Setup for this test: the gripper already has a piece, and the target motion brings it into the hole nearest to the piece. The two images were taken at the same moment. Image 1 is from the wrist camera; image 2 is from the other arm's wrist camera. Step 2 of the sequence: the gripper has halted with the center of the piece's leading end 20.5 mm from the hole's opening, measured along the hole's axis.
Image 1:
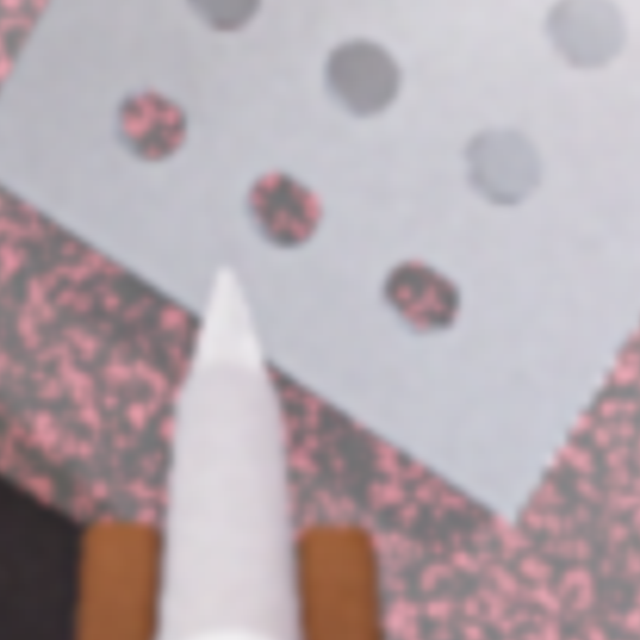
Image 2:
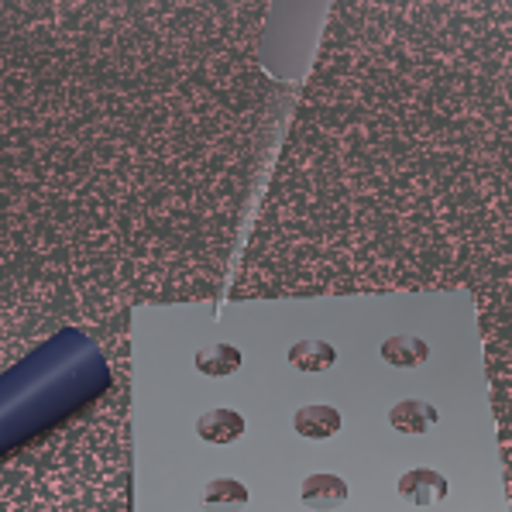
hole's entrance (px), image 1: [283, 209]
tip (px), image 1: [227, 276]
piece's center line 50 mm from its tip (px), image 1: [228, 427]
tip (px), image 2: [214, 318]
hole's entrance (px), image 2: [220, 426]
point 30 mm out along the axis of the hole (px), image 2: [209, 262]
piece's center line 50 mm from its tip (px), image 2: [292, 34]
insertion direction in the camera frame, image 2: [0.02, 0.63, 0.78]
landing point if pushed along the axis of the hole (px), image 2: [221, 427]
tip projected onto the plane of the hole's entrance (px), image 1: [287, 210]

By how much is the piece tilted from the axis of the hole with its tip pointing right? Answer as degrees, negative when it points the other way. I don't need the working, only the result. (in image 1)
-15

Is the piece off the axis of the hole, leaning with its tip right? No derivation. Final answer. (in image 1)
no

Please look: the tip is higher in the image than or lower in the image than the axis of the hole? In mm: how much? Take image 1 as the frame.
0.0 mm

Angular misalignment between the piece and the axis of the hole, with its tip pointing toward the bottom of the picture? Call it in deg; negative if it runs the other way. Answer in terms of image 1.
6

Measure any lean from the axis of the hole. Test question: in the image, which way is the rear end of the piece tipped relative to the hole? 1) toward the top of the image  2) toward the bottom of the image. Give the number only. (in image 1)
1

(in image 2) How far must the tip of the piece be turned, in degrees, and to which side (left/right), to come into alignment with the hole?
12 degrees, right

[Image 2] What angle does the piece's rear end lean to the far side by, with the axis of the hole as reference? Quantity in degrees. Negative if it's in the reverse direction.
-10

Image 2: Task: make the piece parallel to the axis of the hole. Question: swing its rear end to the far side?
yes
